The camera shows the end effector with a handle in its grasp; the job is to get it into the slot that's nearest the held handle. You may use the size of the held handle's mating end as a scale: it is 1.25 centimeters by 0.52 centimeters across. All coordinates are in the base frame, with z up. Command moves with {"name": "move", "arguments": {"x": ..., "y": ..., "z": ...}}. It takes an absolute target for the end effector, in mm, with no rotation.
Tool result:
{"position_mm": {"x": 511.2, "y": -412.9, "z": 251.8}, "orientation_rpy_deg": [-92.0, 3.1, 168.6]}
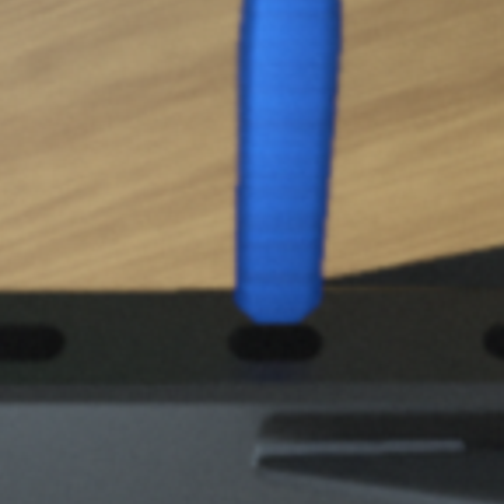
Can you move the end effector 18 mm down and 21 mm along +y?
{"name": "move", "arguments": {"x": 511.2, "y": -391.9, "z": 233.8}}
